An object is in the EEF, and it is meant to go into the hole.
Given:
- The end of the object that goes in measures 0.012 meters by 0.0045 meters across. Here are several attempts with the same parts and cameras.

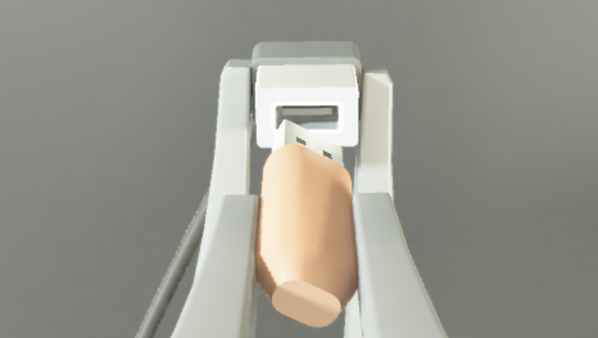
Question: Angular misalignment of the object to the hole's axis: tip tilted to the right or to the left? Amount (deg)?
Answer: right, 1°
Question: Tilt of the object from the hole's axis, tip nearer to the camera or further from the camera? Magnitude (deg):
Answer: nearer, 3°
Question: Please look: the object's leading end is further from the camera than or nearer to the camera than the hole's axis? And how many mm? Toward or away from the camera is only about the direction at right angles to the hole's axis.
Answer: nearer, 0.1 mm

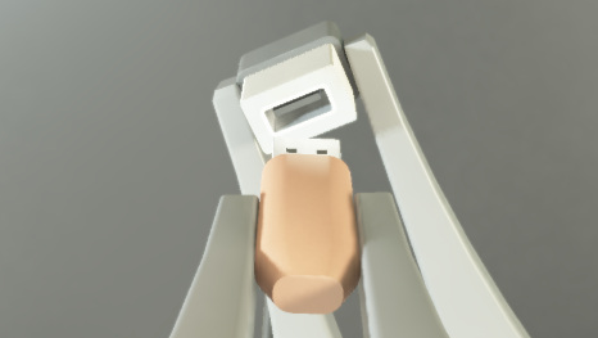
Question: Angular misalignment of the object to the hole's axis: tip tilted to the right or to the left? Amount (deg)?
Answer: 0°
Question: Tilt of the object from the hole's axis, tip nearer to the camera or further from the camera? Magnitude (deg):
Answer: 0°
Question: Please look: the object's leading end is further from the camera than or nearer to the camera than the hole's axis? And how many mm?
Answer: further, 2.8 mm

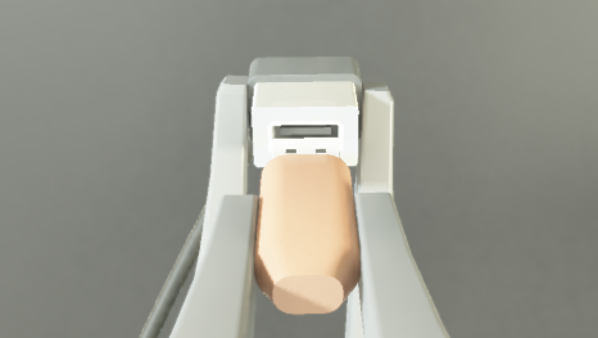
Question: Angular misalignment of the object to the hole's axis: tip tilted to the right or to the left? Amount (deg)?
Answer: 0°
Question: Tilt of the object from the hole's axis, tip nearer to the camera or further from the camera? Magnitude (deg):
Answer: 0°
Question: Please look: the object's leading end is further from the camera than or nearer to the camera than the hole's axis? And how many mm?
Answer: 0.0 mm

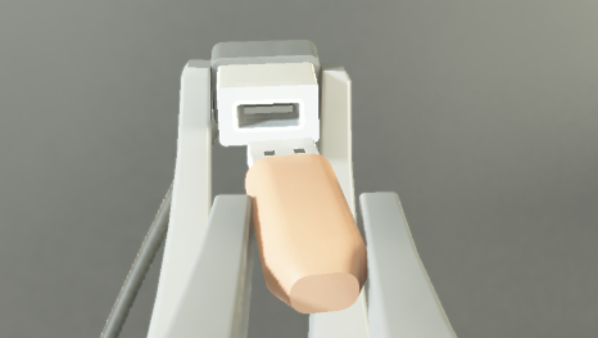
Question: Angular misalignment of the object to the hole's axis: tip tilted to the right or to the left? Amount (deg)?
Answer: left, 5°
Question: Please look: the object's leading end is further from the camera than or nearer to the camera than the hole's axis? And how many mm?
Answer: further, 0.7 mm

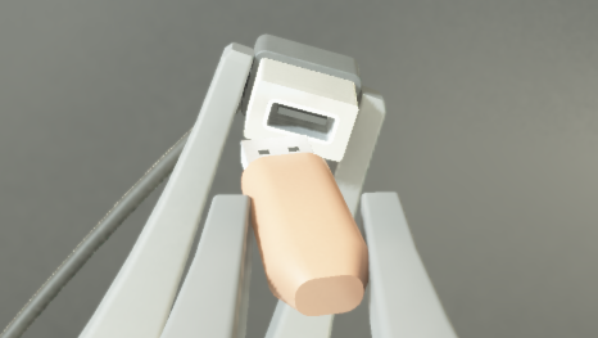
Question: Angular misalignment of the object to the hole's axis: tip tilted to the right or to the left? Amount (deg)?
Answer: left, 11°
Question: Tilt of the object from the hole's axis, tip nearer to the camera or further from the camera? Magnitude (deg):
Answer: nearer, 1°
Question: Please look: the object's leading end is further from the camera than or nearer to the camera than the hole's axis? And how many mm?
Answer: further, 0.9 mm

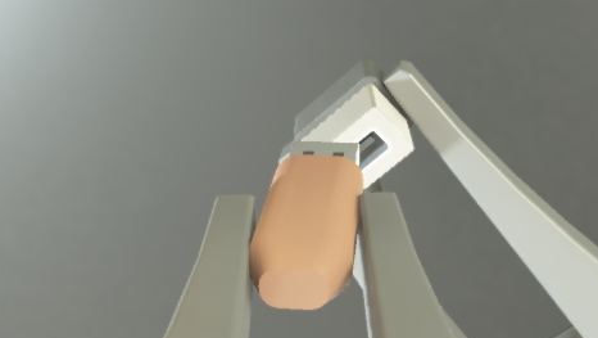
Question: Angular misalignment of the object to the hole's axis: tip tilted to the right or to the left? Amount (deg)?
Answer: right, 7°
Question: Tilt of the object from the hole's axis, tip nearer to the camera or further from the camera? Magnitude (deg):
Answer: further, 3°
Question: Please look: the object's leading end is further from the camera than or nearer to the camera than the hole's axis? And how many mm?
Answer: nearer, 7.3 mm

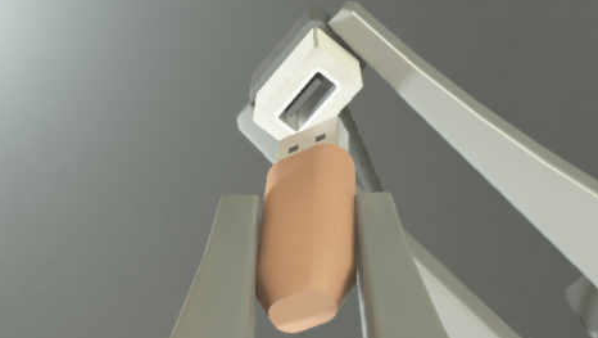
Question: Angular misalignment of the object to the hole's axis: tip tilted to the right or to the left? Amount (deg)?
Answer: right, 2°
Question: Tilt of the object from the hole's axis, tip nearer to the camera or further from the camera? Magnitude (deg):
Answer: nearer, 7°
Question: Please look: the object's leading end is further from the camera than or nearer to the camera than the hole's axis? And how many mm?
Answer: further, 1.1 mm

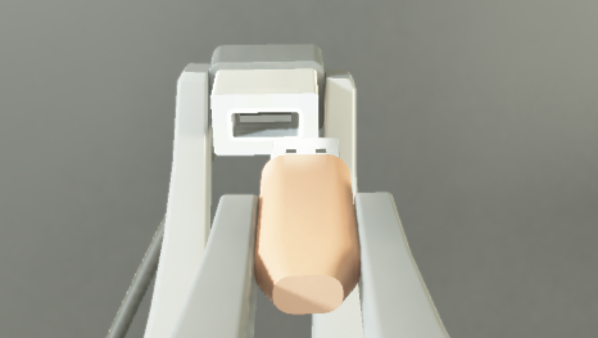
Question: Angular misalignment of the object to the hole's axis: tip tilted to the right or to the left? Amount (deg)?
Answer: 0°
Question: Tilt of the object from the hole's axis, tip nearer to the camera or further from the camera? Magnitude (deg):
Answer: 0°
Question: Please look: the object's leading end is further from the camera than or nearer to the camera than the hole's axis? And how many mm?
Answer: further, 2.1 mm
